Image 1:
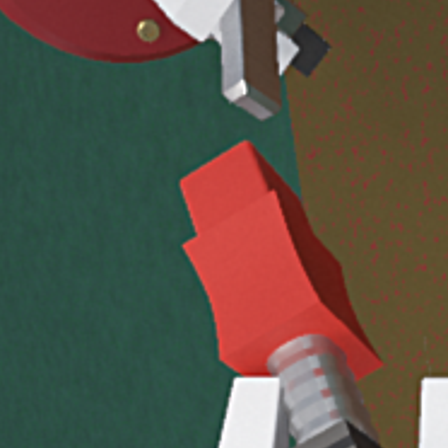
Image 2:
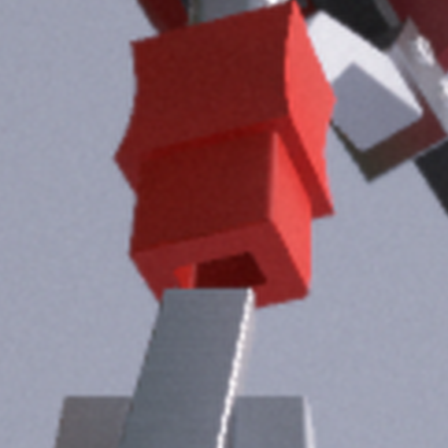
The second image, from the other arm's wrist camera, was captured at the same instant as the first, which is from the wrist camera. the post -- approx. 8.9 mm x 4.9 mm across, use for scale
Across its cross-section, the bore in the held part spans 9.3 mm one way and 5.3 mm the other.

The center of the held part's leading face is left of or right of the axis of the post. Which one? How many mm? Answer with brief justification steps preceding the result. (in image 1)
Leading end at x=242, y=190, post at x=253, y=107
Gap along the axis ≈ 13.6 mm
Pushed straight on, it lands at x=239, y=122
Its miss has a component of 15.0 px left
Scale that way ≈ 6.2 px/mm
Offset = 15.0 / 6.2 = 2.4 mm
=> 2.4 mm left
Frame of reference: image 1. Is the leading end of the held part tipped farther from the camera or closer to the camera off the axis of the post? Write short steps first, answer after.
If it were straight, the held part would be seen about 55° from end-on
It's seen about 45° from end-on
Its tail end leans 55 - 45 = 10° closer to the camera, so its leading end points farther from the camera
=> Farther
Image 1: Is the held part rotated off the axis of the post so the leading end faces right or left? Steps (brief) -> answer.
Leading end at x=242, y=190
30 mm back along its center line: x=296, y=331
If it were straight, that would be at x=249, y=357
The difference has a component of 47.5 px right
At about 6.84 px/mm, that's 47.5 / 6.84 = 6.9 mm
Its tail end leans asin(6.9 / 30) = 13° that way, so its leading end points left
=> Left
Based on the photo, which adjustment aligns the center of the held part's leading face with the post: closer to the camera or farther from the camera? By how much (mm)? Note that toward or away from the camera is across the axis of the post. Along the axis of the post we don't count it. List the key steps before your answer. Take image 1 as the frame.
Image 1: leading end at x=242, y=190, post at x=253, y=107
Image 2: leading end at x=220, y=276, post at x=211, y=303
Let g be the gap along the axis, d the offset away from image 1's camera, and s the offset to the right in image 1
s ≈ -2.4 mm
In image 1 it looks 12.8 mm out along the axis: 0.77 g + 0.64 d + 0.01 s = 12.8
In image 2 it looks 3.1 mm out along the axis: 0.51 g - 0.75 d + 0.41 s = 3.1
Solving: g = 13.5 mm, d = 3.8 mm
=> 3.8 mm closer
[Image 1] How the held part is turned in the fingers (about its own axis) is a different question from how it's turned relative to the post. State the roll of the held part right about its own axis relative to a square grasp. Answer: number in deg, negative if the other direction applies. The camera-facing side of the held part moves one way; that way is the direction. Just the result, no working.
-19
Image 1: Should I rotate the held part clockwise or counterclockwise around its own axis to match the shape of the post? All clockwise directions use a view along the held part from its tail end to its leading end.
Counterclockwise
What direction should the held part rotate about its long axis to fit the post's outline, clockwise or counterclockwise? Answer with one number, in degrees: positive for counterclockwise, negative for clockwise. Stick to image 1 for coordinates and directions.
16
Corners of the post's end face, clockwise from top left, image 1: x=227, y=100, x=243, y=90, x=278, y=113, x=262, y=123
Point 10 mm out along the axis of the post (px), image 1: x=255, y=157
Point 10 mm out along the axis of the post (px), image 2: x=222, y=256
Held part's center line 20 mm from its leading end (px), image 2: x=229, y=155
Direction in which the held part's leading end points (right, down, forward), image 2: [0.03, 0.80, -0.60]
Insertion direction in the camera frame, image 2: [0.00, 0.58, -0.81]
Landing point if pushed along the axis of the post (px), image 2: x=205, y=340
